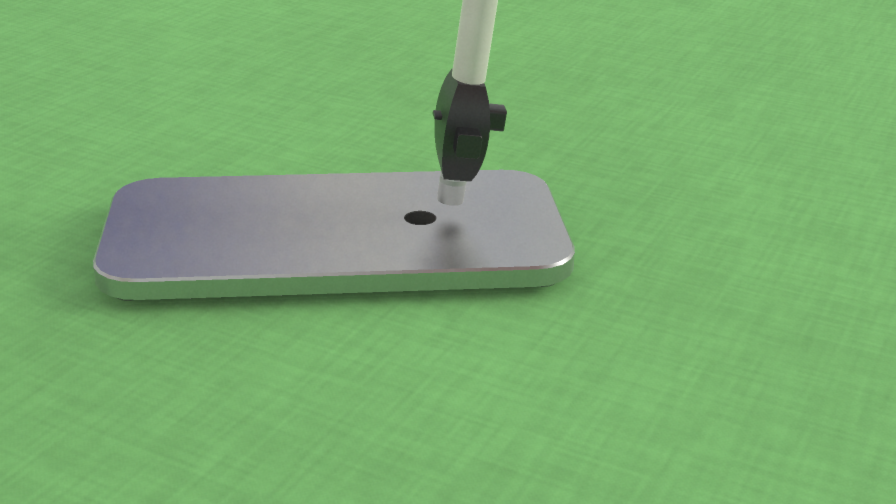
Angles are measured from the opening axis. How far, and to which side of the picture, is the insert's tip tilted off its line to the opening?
7° to the left

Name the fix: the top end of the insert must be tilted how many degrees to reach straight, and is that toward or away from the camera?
3 degrees toward the camera

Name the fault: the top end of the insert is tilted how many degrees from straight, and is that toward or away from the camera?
3 degrees away from the camera

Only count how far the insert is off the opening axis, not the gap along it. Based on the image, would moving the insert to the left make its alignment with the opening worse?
No

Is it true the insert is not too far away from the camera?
No
